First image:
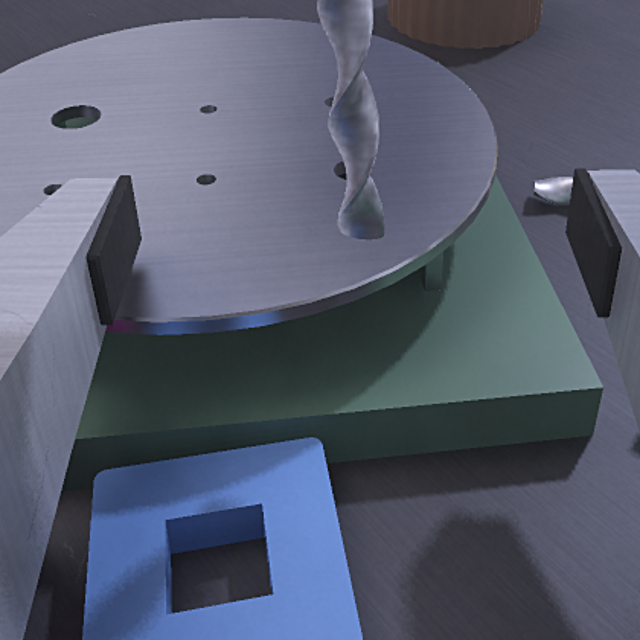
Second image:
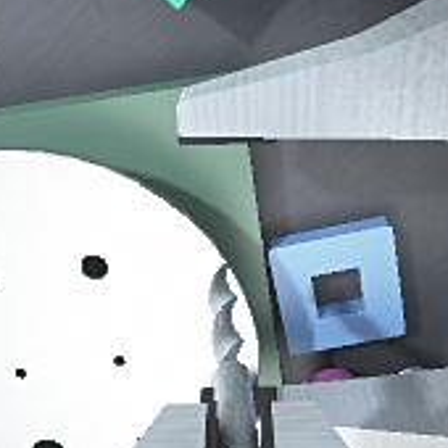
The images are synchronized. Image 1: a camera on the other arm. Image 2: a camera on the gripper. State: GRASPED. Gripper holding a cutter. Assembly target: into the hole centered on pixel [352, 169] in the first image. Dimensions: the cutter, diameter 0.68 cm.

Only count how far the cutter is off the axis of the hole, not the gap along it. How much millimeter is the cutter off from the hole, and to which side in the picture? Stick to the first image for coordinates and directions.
1.5 mm to the right
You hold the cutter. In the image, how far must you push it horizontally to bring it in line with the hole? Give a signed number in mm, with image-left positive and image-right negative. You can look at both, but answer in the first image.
+1.5 mm
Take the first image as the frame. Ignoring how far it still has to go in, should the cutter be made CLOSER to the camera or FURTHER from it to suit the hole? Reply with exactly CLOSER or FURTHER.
FURTHER
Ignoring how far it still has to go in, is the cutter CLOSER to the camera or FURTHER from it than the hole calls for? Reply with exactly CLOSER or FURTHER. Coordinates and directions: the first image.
CLOSER
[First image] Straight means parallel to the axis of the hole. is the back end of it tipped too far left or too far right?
left
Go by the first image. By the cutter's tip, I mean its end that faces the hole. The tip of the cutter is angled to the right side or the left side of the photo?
It is angled to the right side.
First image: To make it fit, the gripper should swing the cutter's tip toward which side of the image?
Left
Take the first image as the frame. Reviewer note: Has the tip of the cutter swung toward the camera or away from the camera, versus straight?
The tip has swung 4.6° away from the camera.
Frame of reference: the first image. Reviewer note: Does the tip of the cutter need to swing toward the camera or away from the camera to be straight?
The tip needs to swing 4.6° toward the camera.
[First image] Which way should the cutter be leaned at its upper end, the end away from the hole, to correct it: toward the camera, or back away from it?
Back away from it
